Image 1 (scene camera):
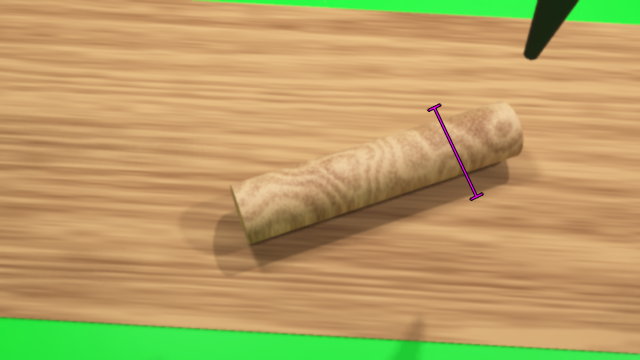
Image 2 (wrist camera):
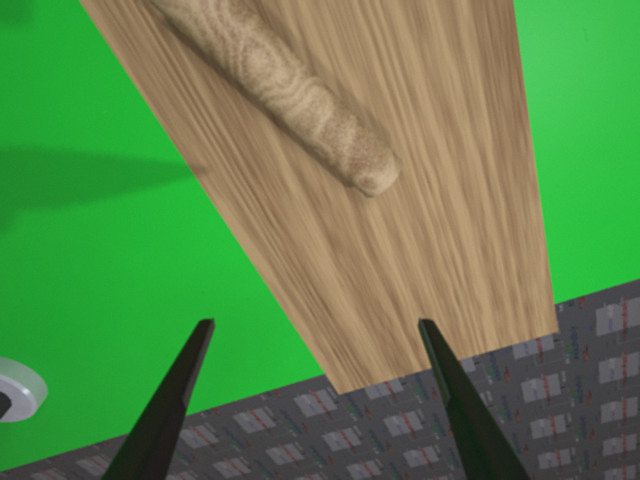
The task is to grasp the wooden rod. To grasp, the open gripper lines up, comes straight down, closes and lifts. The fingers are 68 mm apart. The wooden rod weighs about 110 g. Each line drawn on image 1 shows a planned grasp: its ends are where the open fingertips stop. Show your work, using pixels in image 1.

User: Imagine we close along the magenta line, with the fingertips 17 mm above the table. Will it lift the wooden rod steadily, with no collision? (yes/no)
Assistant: Open fingertips: [434, 107] and [476, 196]
Way in: clear.
The fingers overlap it by 19 mm from their tips.
Width at the pads: 36 mm
Once gripped, the pads press on it head-on.
Weight: about 110 g
Center of mass: [378, 170], 51 mm horizontally from the middle of where it's gripped
The pads can hold that.
Answer: yes
